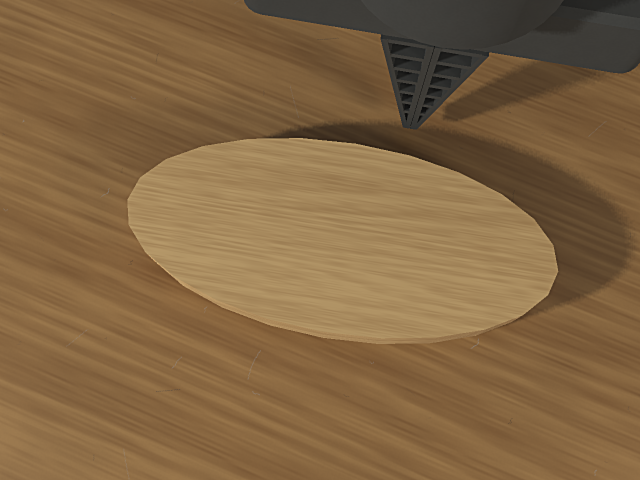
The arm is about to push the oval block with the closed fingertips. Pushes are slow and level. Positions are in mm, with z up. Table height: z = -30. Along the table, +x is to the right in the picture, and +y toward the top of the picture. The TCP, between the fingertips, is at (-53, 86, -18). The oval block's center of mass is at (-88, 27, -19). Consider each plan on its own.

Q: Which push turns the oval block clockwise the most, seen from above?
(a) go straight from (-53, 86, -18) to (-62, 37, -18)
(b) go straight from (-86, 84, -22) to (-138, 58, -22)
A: (a)
